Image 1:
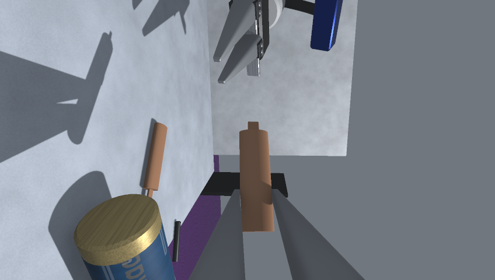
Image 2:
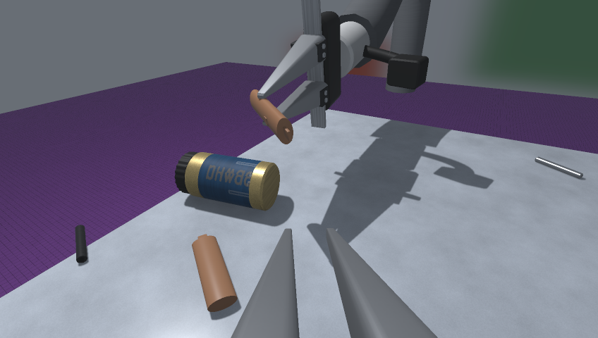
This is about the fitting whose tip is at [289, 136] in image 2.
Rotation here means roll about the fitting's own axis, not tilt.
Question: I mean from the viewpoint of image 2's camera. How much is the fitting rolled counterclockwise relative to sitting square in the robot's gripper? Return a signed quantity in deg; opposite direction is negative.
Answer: 4.0
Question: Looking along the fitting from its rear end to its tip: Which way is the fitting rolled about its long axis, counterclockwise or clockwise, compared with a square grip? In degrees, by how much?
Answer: 4.0° clockwise
